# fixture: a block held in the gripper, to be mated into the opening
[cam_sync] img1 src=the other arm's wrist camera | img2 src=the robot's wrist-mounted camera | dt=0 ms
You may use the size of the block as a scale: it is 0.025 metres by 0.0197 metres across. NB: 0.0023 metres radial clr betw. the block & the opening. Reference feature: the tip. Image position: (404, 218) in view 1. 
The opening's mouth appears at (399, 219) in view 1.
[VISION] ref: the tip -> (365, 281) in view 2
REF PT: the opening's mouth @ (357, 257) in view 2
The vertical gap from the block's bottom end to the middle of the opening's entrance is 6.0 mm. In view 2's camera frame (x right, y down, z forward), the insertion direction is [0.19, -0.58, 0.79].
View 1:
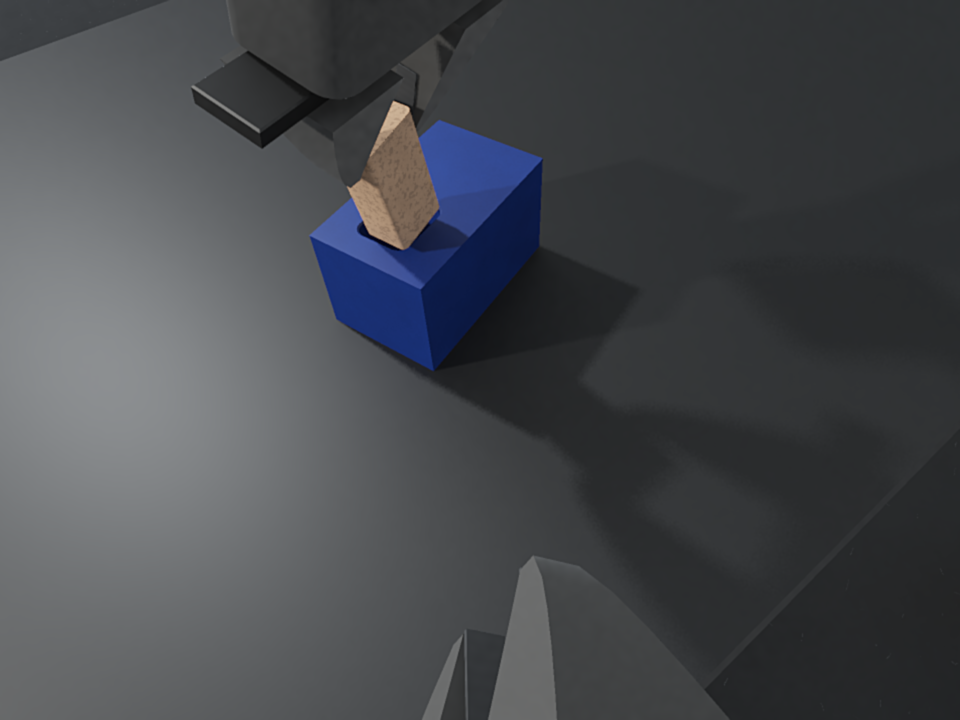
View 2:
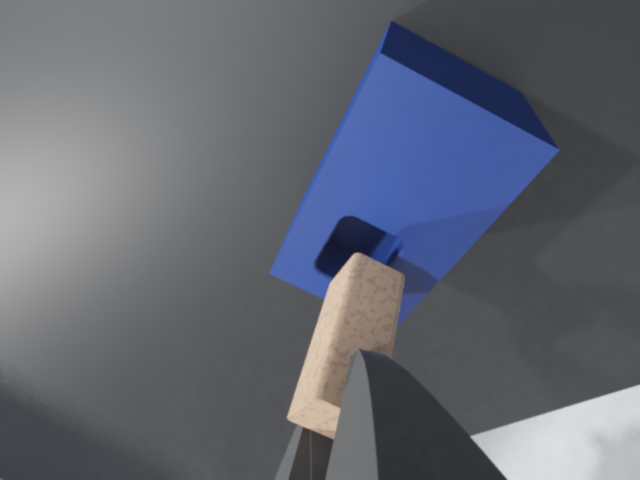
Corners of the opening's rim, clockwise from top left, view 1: (354, 230), (398, 189), (444, 209), (401, 252)
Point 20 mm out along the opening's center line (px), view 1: (392, 180)
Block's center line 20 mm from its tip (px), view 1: (390, 185)
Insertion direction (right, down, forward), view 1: [0.04, 0.59, 0.80]
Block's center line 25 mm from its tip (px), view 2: (350, 342)
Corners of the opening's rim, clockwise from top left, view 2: (345, 213), (407, 243), (367, 295), (311, 269)
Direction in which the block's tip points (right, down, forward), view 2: [0.26, -0.71, 0.65]
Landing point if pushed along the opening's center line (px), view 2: (367, 270)
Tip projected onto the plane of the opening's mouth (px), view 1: (405, 230)

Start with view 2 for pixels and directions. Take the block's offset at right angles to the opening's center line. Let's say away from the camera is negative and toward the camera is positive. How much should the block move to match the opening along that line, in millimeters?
+5 mm

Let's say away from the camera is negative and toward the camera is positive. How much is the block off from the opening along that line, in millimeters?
-5 mm

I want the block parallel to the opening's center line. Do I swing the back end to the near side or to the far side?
Near side

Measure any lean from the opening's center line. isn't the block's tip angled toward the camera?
yes

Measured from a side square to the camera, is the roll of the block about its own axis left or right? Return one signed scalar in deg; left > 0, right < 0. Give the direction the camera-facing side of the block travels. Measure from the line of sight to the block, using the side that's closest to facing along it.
-18
